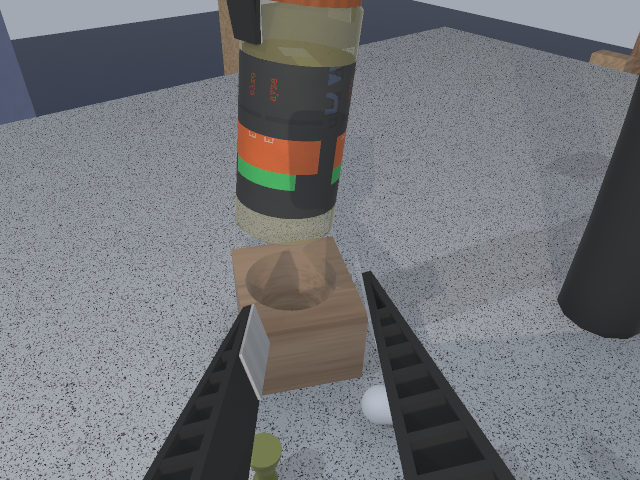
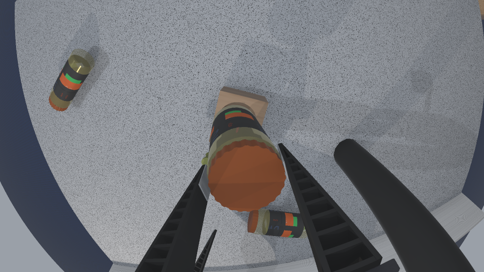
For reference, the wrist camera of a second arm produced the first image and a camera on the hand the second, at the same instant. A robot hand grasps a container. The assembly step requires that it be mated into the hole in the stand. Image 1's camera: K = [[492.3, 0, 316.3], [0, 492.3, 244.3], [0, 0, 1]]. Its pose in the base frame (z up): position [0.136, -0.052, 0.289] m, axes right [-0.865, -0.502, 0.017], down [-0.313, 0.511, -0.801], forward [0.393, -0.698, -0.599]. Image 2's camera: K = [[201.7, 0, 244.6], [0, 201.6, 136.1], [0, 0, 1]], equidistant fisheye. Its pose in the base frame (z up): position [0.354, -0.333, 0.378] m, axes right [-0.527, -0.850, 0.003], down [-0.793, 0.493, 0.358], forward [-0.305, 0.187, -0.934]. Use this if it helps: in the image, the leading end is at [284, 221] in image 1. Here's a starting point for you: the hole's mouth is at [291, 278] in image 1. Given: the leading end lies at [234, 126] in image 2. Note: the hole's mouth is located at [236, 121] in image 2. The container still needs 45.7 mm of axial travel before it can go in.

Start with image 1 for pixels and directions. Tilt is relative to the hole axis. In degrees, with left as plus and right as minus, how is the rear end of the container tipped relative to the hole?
-5°

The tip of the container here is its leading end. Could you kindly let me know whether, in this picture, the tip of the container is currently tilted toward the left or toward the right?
The tip is tilted toward the left.

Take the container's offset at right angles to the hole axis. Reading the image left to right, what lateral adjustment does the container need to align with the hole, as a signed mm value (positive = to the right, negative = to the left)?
+4 mm

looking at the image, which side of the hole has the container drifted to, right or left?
left

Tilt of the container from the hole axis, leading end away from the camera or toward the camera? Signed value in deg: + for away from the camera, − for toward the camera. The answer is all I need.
-4

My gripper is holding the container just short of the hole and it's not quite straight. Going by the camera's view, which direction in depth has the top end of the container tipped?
Away from the camera

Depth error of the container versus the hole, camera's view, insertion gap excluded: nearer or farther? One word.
farther

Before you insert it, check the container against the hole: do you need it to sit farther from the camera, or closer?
Closer

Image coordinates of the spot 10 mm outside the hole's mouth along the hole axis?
[291, 267]

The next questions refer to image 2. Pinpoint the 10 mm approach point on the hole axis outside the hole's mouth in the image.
[236, 123]

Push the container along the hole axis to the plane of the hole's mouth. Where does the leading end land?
[235, 117]

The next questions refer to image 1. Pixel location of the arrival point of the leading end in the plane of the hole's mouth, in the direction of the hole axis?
[285, 274]

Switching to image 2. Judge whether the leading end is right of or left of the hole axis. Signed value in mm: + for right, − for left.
-3

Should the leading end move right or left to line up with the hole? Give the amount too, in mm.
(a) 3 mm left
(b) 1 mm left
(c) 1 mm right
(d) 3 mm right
d

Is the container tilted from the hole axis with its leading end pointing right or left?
left

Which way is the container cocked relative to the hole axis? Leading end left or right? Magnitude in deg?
left, 6°
